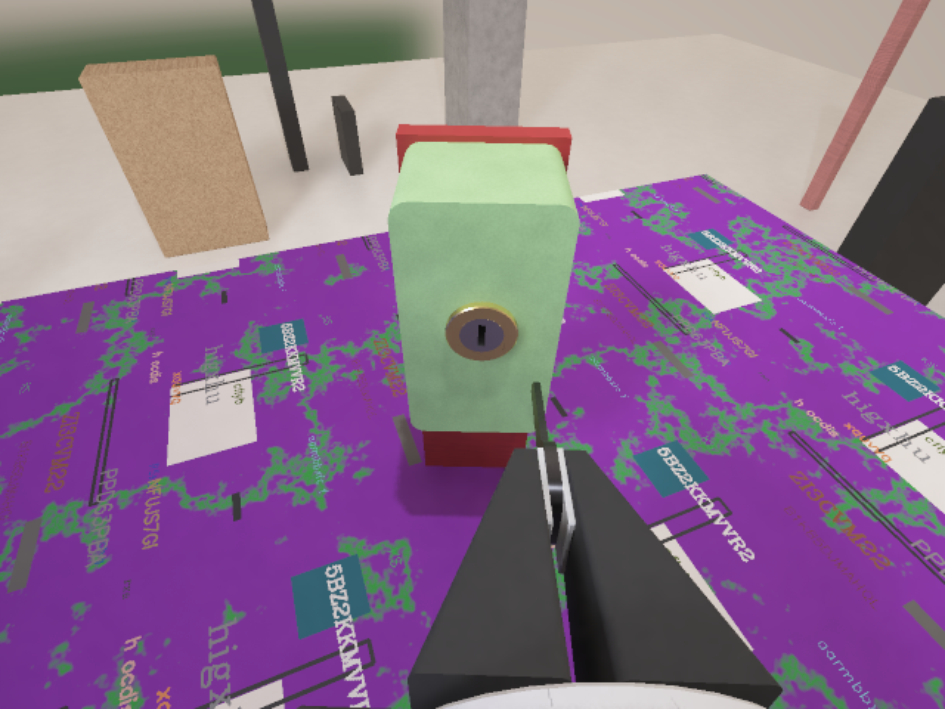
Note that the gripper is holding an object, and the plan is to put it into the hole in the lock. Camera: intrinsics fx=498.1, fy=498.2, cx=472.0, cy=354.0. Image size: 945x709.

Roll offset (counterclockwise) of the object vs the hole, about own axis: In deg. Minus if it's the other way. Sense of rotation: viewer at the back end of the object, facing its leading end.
0.0
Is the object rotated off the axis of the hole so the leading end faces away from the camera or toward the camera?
Away
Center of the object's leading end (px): (534, 387)
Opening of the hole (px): (481, 335)
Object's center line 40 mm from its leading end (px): (548, 494)
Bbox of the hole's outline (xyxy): [477, 325, 485, 346]
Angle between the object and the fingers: 0.0°
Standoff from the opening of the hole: 23 mm
